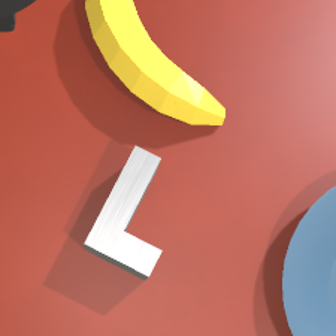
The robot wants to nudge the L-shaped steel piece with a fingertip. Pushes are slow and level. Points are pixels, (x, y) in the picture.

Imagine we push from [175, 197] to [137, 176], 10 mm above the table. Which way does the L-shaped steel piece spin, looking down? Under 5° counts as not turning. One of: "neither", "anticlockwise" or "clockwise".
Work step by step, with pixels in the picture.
In the picture, it goes mostly left.
The center of mass is at [125, 219].
The push's line passes above the center of mass.
Pushing left, above the center of mass, turns it counterclockwise.
Answer: anticlockwise
